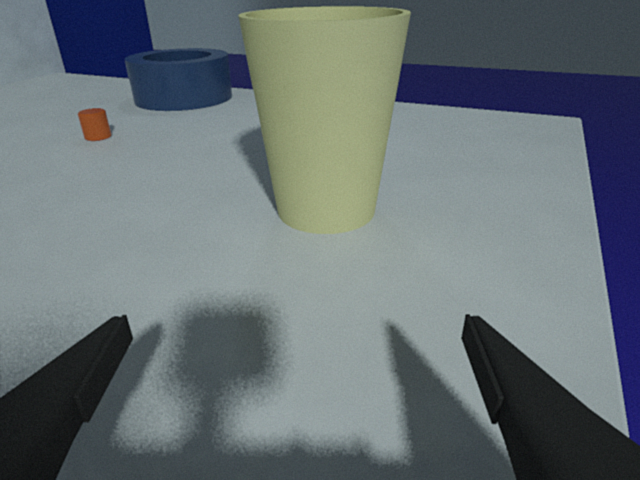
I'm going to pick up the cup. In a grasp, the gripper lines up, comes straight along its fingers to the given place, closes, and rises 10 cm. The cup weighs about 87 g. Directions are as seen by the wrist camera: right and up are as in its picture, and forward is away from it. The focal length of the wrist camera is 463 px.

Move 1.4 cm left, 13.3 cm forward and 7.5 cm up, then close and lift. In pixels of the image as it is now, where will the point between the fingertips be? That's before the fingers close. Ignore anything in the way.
[283, 150]

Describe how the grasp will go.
A finger hits the cup on the way in.

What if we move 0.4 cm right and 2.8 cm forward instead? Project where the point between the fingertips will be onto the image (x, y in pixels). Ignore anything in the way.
[310, 310]

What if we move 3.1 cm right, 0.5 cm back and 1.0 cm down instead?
[409, 367]

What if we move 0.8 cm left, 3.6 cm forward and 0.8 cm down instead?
[276, 330]

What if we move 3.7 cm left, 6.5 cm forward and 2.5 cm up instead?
[215, 237]

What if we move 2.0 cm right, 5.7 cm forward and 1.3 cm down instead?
[352, 332]

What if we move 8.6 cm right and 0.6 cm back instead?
[622, 330]

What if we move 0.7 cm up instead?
[294, 300]
